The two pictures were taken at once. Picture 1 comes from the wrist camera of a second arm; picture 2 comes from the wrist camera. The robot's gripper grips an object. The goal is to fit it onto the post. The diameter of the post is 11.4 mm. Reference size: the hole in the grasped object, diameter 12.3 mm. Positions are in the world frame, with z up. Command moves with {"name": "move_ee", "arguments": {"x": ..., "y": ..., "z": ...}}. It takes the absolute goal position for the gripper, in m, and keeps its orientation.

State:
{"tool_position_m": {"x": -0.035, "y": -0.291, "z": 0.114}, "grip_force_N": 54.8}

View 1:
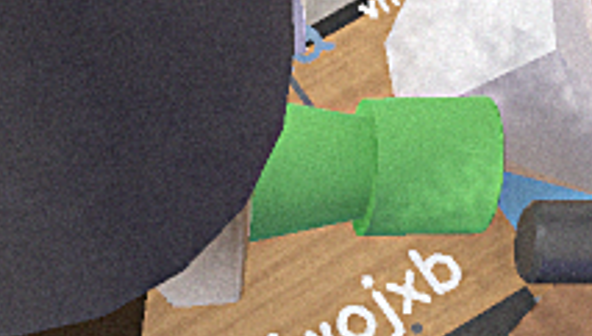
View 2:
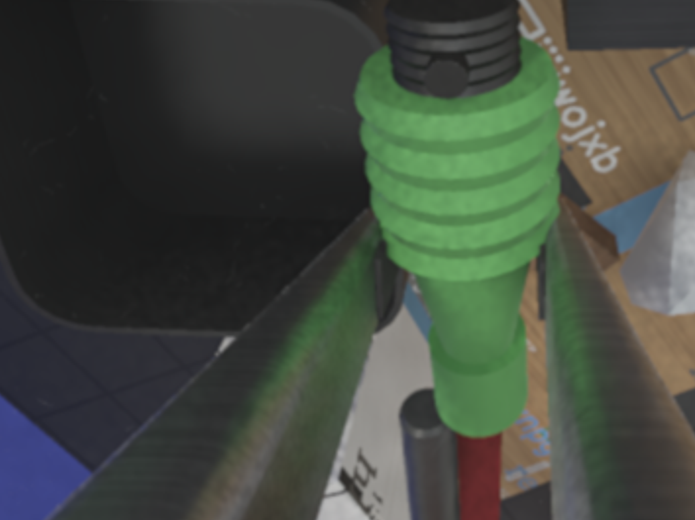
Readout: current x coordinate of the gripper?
-0.035
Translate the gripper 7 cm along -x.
{"name": "move_ee", "arguments": {"x": -0.105, "y": -0.291, "z": 0.114}}
